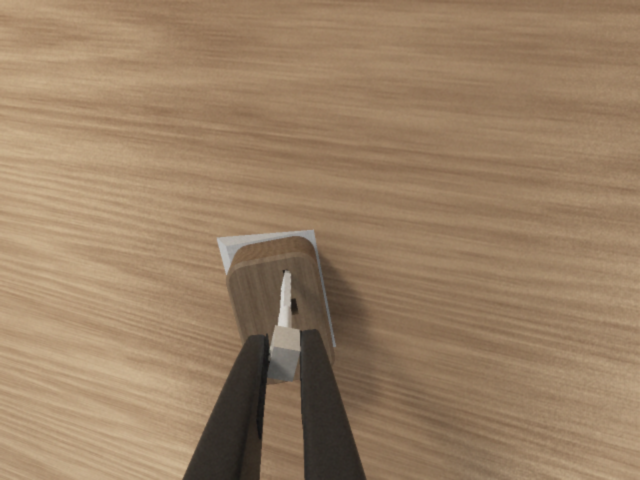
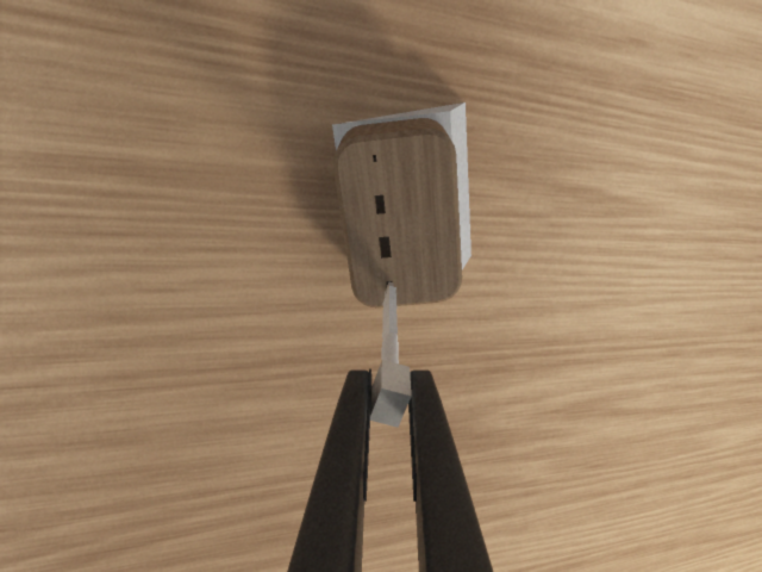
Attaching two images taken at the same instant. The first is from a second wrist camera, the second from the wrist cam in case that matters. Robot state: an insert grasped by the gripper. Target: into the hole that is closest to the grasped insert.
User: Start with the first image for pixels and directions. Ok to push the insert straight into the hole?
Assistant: Not yet. Turn the insert 23.8° anticlockwise, as seen from its back end. Then push it straight in.
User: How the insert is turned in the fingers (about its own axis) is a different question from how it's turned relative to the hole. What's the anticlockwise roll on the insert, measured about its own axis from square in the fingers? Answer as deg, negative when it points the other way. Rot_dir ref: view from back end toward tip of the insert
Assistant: -17.9
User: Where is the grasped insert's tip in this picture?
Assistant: (286, 275)
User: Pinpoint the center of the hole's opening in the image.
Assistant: (286, 274)
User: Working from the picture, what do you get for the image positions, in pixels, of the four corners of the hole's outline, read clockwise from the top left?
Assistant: (282, 270), (287, 269), (289, 279), (284, 280)
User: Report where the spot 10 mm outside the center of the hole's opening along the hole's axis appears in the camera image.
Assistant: (285, 283)
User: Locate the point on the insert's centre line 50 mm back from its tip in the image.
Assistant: (284, 333)
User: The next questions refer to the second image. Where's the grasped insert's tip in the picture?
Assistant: (389, 287)
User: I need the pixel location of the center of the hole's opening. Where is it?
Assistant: (389, 287)
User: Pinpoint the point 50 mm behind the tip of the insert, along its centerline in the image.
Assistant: (389, 367)
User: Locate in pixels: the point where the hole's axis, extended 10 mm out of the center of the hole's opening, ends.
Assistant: (389, 299)
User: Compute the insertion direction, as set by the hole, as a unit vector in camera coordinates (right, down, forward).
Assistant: [0.01, -0.43, 0.90]
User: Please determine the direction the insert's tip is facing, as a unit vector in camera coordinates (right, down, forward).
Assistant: [0.01, -0.43, 0.90]
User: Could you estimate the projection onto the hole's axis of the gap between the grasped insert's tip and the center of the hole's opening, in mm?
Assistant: 0 mm
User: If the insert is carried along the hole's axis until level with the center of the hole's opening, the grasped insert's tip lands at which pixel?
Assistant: (389, 286)
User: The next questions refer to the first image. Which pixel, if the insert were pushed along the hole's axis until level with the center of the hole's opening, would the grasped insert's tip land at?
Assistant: (286, 274)
